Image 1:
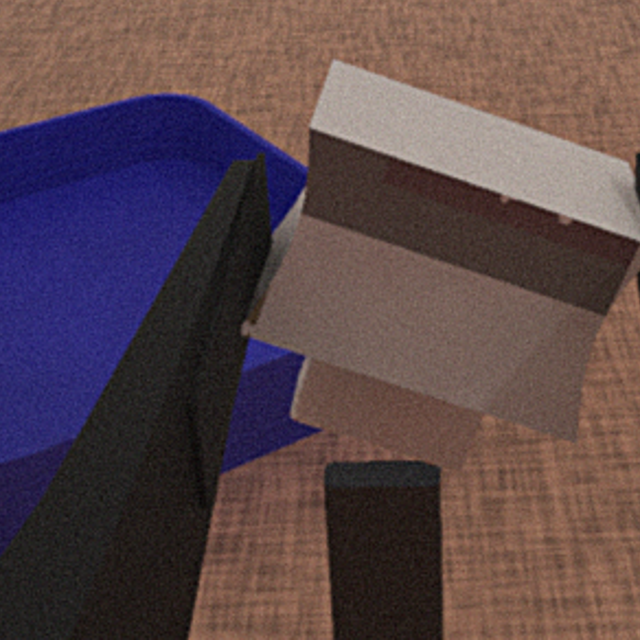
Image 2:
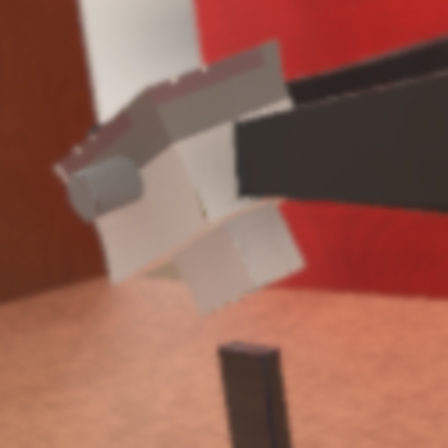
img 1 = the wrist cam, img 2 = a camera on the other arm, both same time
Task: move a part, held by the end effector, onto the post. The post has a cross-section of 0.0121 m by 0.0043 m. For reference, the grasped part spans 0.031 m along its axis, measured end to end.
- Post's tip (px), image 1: (382, 473)
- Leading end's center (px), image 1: (378, 423)
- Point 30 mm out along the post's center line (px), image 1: (372, 215)
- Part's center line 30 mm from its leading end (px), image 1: (482, 152)
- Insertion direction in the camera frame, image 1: [0.00, 0.92, 0.40]
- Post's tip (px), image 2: (247, 347)
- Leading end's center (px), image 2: (252, 292)
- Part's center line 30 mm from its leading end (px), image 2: (163, 109)
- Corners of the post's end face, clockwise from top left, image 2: (212, 346), (234, 340), (283, 347), (261, 354)
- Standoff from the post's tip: 8 mm
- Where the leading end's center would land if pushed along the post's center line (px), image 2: (259, 343)
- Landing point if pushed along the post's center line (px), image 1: (380, 487)
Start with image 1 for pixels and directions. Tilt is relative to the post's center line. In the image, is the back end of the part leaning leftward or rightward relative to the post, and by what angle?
Rightward, 21°
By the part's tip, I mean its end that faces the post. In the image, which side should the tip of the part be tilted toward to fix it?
Right
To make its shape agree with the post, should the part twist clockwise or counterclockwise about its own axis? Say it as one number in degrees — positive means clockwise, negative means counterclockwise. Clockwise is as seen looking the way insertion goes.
-1
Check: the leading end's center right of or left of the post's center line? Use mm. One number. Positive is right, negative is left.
0
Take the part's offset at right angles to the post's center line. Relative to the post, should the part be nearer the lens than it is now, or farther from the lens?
Farther
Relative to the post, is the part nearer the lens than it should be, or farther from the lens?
Nearer
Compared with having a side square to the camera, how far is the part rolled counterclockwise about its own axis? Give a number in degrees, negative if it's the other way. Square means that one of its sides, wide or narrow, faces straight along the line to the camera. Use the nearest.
7
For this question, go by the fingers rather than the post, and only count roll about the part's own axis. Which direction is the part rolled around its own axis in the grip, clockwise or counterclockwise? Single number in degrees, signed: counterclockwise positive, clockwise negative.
1
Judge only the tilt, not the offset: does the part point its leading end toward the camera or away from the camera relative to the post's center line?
Toward
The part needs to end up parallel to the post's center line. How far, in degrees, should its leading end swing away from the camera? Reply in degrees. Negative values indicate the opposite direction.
6
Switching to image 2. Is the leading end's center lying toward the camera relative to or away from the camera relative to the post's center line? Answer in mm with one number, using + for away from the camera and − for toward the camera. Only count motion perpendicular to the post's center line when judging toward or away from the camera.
1
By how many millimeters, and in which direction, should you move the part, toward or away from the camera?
1 mm toward the camera
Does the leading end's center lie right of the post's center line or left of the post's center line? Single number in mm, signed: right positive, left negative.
2
